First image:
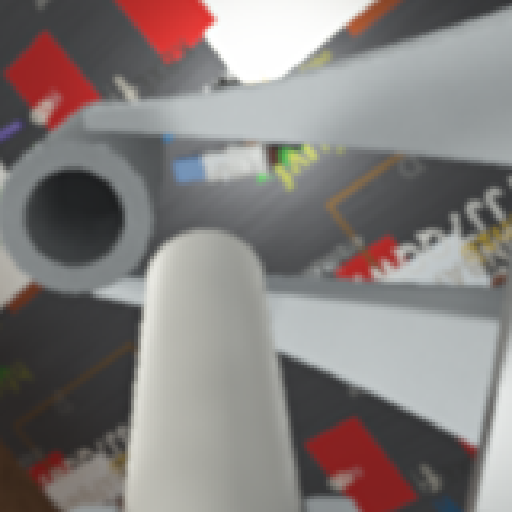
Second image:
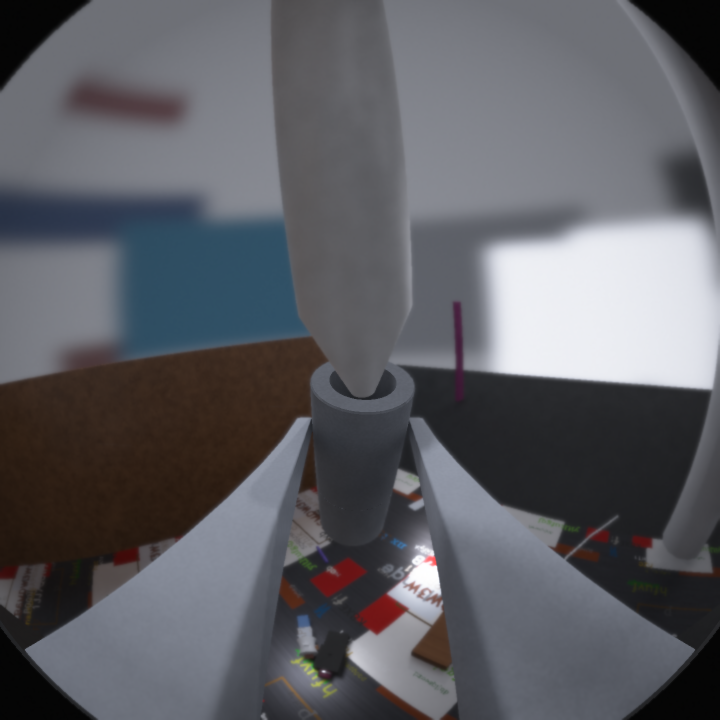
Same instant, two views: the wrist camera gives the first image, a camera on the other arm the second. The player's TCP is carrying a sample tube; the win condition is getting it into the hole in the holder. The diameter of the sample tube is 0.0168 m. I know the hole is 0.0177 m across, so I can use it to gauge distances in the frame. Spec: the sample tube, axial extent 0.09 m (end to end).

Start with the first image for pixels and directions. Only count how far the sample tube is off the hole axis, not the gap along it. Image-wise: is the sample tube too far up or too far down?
Too far down
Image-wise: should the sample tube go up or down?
Up
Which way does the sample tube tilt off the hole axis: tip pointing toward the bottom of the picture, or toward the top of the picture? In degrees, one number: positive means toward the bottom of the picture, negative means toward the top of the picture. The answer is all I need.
-8.0
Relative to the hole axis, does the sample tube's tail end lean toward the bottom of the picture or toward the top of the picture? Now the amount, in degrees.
Down, 8.0°
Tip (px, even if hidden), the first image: (204, 243)
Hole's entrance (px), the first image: (73, 218)
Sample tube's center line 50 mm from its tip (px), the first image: (209, 420)
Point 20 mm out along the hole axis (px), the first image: (56, 248)
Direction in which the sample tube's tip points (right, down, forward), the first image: [0.00, -0.46, 0.89]
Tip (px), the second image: (362, 390)
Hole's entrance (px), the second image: (363, 379)
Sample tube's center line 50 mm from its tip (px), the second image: (333, 76)
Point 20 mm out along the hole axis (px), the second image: (368, 306)
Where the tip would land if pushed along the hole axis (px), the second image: (358, 440)
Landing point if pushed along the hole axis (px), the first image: (204, 225)
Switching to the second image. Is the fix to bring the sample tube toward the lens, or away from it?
Away from the lens, 22 mm.
